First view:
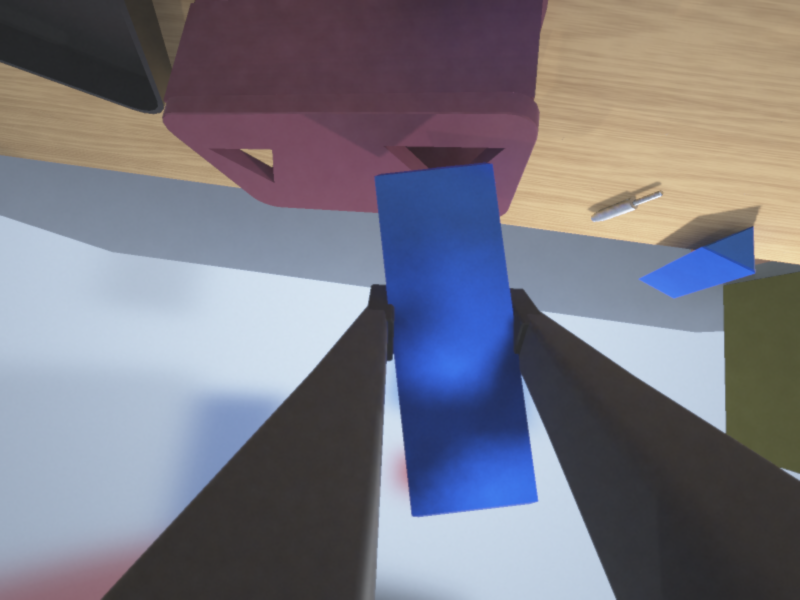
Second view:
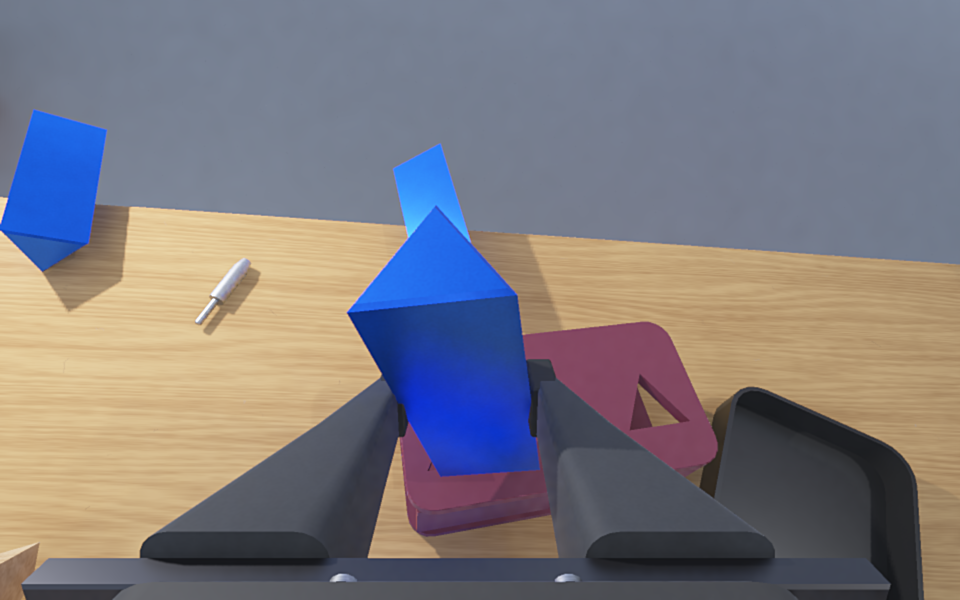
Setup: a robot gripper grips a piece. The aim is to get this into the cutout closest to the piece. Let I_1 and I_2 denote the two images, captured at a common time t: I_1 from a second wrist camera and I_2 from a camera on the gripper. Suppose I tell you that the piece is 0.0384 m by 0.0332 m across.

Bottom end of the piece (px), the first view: [429, 181]
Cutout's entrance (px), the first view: [442, 167]
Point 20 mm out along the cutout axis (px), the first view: [436, 215]
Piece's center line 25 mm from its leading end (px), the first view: [437, 250]
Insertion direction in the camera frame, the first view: [0.14, -0.98, 0.15]
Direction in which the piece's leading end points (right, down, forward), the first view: [-0.11, -0.99, 0.06]
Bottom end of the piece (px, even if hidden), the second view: [489, 446]
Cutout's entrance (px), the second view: [473, 433]
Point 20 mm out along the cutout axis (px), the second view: [479, 416]
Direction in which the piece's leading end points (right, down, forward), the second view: [0.14, 0.62, 0.77]
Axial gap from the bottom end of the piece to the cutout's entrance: 12.1 mm
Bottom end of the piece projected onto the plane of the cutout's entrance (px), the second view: [485, 456]
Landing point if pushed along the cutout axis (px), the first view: [433, 151]
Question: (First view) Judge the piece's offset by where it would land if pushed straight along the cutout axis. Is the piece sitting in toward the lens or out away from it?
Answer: in
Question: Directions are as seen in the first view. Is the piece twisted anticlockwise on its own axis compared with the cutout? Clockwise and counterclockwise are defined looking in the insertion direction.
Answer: No
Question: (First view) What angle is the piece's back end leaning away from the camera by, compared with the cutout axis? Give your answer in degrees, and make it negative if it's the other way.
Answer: 6
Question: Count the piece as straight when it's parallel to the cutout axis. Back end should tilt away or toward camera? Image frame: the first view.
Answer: toward
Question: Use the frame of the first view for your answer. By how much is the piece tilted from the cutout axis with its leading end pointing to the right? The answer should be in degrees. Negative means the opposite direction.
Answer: -14
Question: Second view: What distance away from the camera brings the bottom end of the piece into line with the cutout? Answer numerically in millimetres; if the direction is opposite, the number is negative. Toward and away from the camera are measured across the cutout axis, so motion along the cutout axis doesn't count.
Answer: 7.3
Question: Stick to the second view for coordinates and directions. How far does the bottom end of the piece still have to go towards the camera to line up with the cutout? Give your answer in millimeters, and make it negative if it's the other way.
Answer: -7.3
